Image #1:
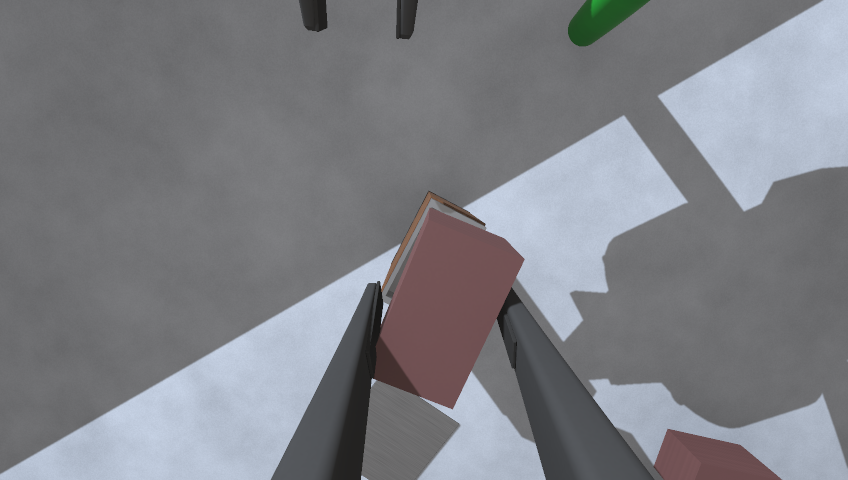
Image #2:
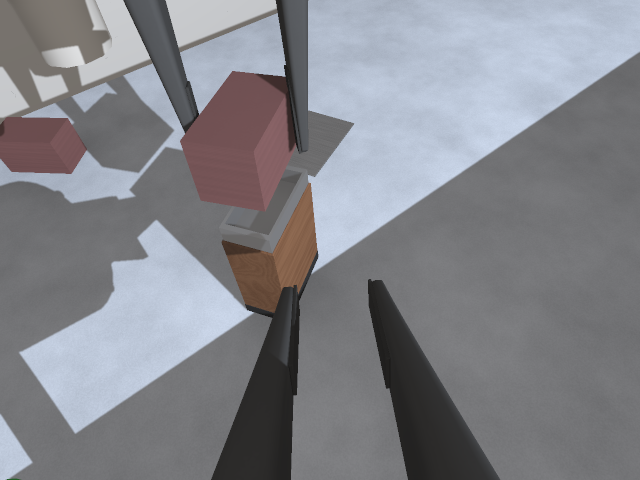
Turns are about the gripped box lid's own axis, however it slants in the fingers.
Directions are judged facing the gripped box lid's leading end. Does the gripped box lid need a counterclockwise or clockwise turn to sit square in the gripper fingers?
Clockwise
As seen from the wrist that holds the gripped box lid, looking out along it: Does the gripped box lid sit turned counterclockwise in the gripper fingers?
No
